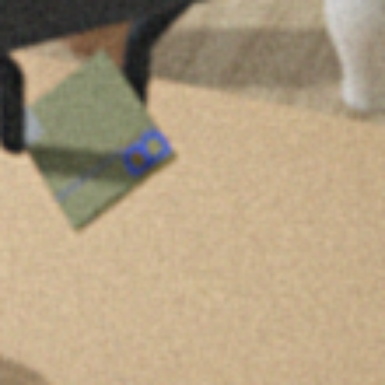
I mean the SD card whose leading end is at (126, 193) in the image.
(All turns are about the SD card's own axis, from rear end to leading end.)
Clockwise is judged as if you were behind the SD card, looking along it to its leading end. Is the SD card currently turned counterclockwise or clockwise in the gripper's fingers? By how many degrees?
clockwise, 32 degrees
